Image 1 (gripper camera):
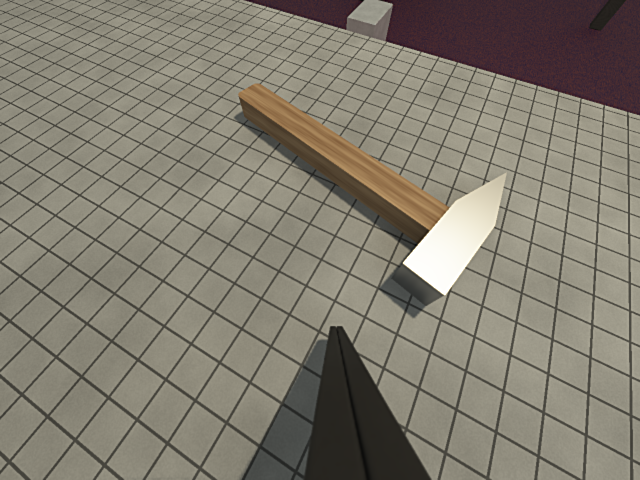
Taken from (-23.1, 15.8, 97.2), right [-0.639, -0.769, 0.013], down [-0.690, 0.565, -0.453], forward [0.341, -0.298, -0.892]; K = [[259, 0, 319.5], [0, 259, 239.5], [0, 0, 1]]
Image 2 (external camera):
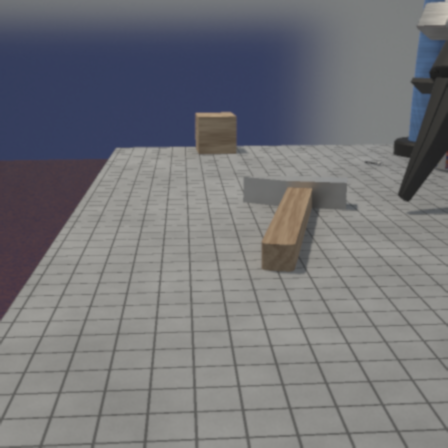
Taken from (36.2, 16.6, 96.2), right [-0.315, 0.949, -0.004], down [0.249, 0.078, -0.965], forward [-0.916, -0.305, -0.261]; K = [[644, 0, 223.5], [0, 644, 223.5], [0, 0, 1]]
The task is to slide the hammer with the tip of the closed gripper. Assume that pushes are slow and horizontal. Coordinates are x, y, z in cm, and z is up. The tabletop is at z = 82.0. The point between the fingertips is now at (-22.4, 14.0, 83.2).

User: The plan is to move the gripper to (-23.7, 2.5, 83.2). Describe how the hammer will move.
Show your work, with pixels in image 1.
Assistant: The push goes from (335, 335) to (487, 227).
In image 1, it goes mostly right.
The center of mass is at (435, 228).
The push's line passes below the center of mass.
Pushing right, below the center of mass, turns it counterclockwise.
Answer: It slides, and turns counterclockwise by about 40° (seen from above).

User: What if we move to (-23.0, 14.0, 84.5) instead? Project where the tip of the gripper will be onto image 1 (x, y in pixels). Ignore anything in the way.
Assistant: (346, 342)

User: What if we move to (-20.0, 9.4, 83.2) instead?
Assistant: (367, 250)

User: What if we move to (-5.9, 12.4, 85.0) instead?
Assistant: (195, 119)

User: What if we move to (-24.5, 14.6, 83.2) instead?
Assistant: (355, 379)
